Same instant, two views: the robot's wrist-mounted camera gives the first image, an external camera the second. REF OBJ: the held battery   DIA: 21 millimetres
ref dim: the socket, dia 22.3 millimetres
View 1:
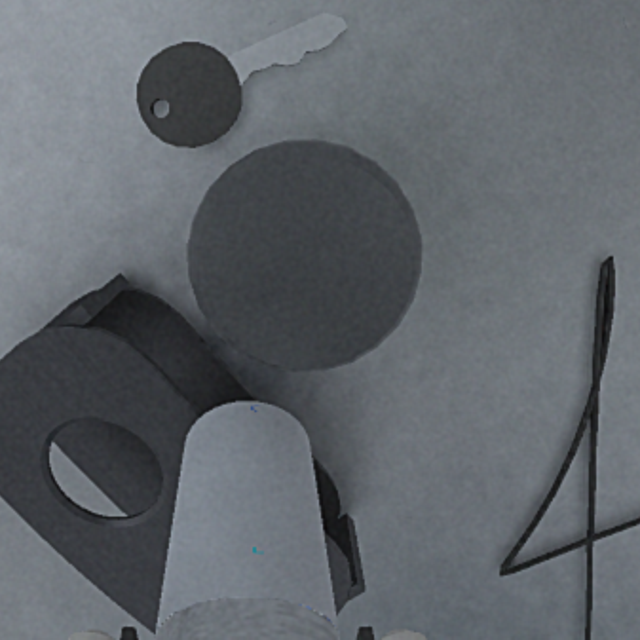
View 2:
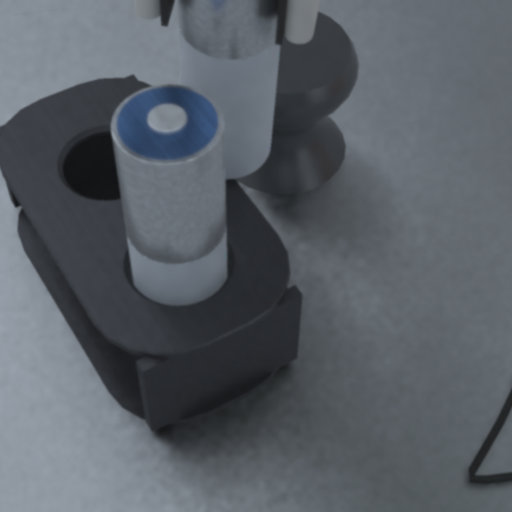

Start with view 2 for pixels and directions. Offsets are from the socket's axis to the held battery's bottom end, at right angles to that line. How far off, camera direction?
0.9 mm too far from the camera.

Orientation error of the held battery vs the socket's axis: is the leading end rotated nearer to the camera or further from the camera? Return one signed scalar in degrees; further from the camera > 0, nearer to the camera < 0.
8

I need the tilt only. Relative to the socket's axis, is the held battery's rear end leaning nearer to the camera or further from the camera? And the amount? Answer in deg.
Nearer, 8°

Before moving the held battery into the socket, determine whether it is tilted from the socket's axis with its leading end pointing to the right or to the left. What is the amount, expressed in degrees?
Left, 1°

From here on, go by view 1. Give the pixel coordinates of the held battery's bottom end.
[247, 451]

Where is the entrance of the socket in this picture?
[102, 475]

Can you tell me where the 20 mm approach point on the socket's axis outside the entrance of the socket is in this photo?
[67, 538]

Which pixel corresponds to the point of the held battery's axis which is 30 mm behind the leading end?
[247, 584]

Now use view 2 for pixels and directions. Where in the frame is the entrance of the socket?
[109, 161]

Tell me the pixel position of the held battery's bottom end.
[226, 143]

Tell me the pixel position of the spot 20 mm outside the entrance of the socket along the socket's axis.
[99, 98]

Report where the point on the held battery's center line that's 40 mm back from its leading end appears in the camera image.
[230, 21]

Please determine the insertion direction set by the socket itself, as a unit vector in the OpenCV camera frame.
[0.00, 0.55, 0.83]

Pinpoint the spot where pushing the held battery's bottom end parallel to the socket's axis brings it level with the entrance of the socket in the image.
[226, 150]

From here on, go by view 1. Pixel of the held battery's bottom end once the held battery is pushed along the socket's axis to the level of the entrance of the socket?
[248, 444]
